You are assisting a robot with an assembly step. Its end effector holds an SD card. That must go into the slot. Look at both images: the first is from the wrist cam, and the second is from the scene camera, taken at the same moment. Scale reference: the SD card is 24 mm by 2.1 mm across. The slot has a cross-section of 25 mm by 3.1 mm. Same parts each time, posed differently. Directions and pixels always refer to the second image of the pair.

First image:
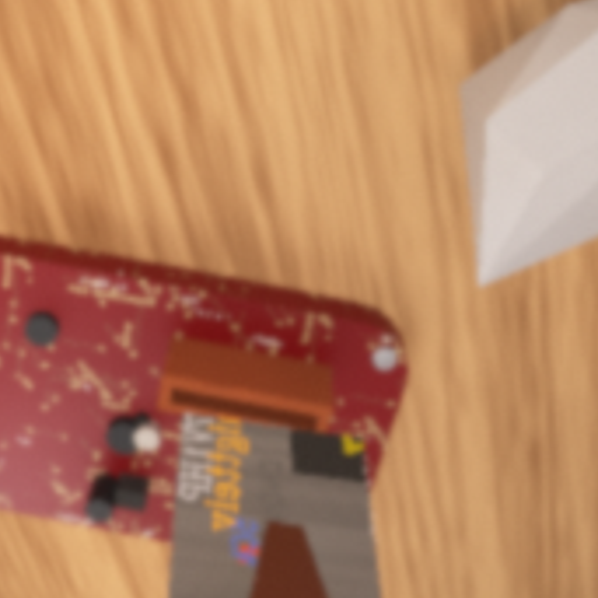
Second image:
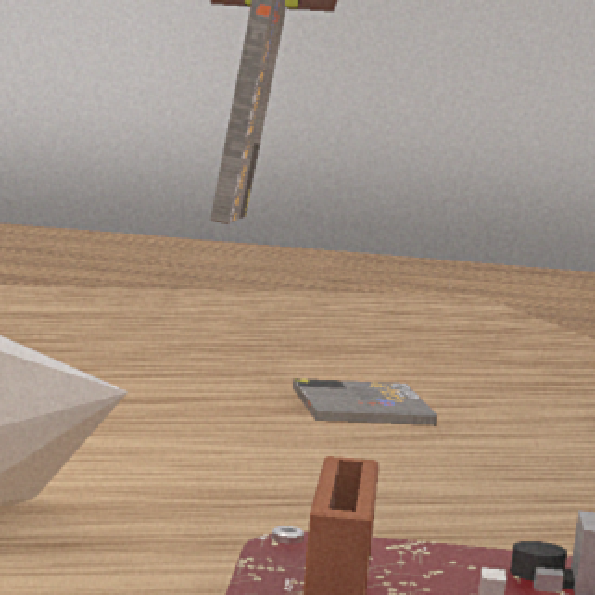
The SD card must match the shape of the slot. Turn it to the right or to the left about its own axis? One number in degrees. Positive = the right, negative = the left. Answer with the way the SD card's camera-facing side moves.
-1
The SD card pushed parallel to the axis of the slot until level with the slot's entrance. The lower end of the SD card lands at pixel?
[211, 467]
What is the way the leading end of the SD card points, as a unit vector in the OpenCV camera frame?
[-0.19, 0.94, 0.28]

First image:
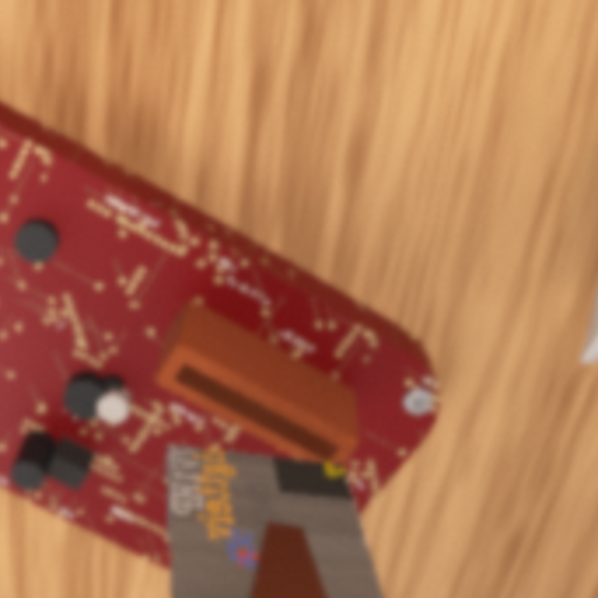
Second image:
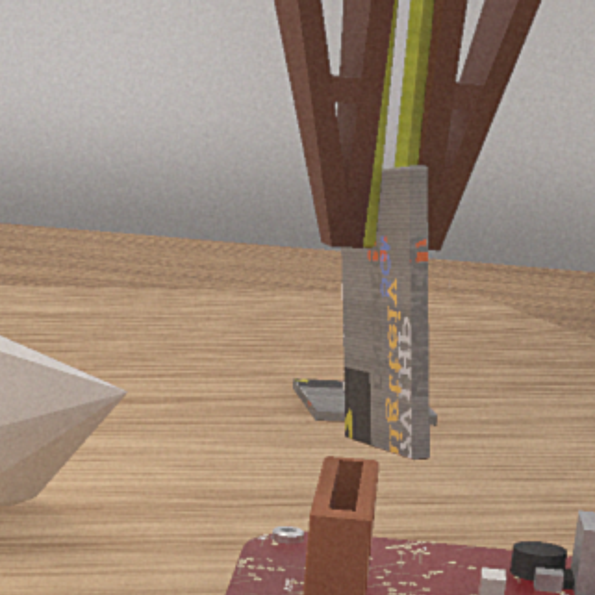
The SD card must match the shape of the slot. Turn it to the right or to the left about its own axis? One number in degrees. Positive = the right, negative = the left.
-21
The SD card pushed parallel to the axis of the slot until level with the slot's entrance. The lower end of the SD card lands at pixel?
[381, 482]
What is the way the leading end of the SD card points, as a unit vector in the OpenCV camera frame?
[0.04, 0.97, 0.24]

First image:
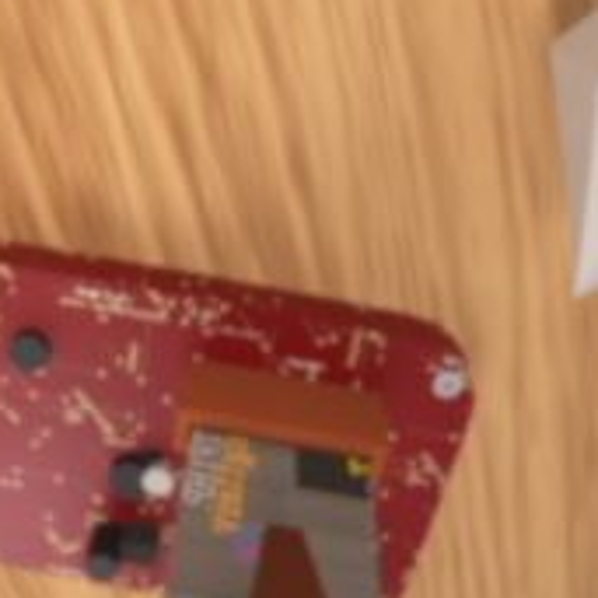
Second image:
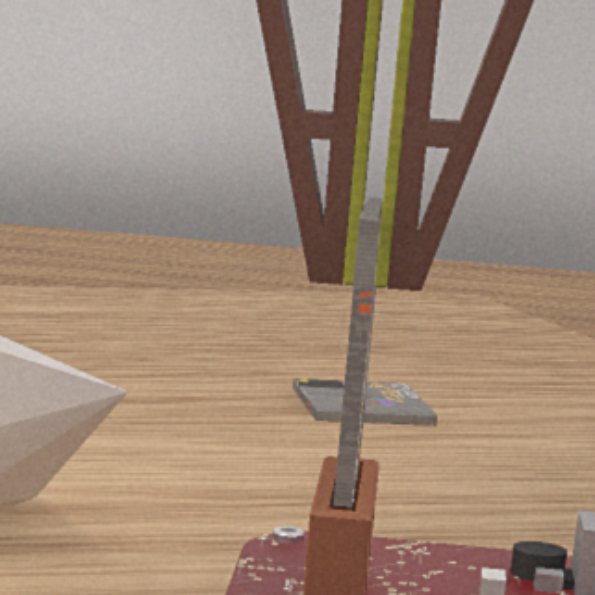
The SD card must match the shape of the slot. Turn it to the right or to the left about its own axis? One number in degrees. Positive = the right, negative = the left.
0
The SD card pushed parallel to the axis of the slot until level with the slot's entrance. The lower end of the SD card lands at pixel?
[346, 484]
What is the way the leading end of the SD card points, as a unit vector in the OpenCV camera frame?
[-0.06, 0.94, 0.34]

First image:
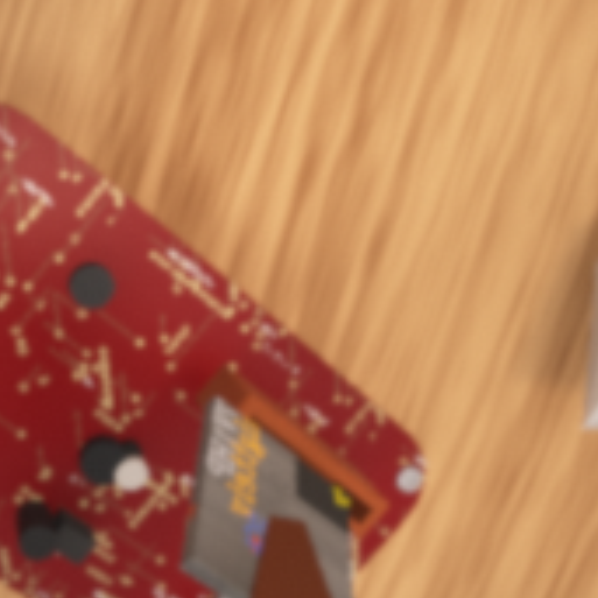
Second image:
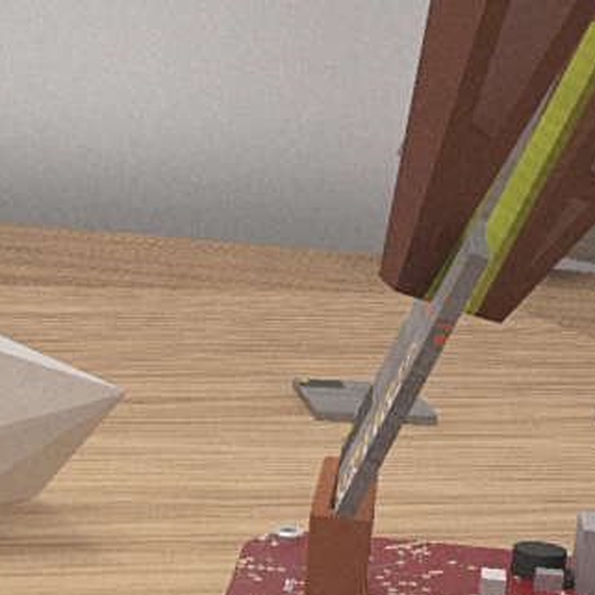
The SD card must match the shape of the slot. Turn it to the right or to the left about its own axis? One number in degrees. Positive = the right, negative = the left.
-3
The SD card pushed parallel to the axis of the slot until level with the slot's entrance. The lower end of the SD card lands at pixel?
[344, 497]
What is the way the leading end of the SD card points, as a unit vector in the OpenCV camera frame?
[-0.40, 0.80, 0.44]
